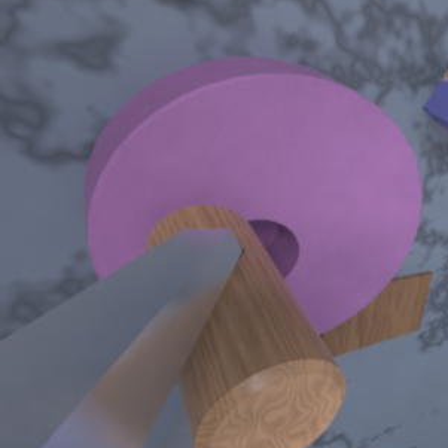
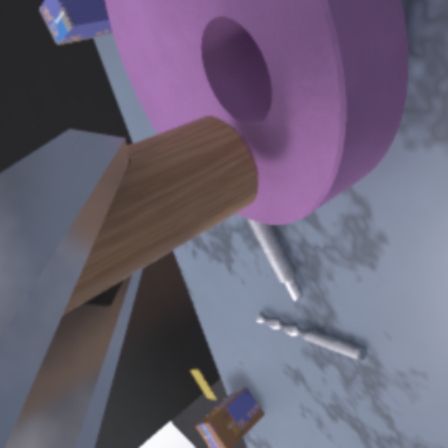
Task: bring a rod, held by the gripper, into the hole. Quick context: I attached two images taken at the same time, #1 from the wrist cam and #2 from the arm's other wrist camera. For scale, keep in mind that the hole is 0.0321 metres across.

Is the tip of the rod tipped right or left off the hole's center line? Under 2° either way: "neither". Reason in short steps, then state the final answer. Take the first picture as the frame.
Tip at (202, 243)
50 mm back along its center line: (246, 342)
If it were straight, that would be at (248, 343)
The difference has a component of 1.0 px left
At about 4.89 px/mm, that's 1.0 / 4.89 = 0.2 mm
Its tail end leans asin(0.2 / 50) = 0° that way
So: neither
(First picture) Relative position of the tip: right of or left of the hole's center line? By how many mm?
Left, 12.0 mm
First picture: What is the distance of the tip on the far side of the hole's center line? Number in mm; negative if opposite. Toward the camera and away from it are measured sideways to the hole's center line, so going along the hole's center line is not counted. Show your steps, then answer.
The first picture: tip at (202, 243), hole at (255, 257)
The second picture: tip at (231, 159), hole at (234, 73)
Let g be the gap along the axis, d the offset away from the first picture's camera, and s the offset to the right in the first picture
s ≈ -12.0 mm
In the first picture it looks -10.9 mm out along the axis: 0.57 g + 0.82 d + 0.05 s = -10.9
In the second picture it looks 9.6 mm out along the axis: 0.85 g - 0.32 d + 0.43 s = 9.6
Solving: g = 10.0 mm, d = -19.5 mm
So: -19.5
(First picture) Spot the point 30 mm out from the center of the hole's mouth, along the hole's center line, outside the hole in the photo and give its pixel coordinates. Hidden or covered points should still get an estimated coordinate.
(282, 303)
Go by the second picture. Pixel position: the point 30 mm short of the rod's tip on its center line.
(128, 208)
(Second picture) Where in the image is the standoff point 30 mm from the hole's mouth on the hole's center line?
(132, 105)
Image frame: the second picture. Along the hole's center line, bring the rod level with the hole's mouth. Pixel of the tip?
(258, 146)
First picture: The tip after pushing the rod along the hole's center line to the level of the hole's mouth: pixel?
(196, 228)
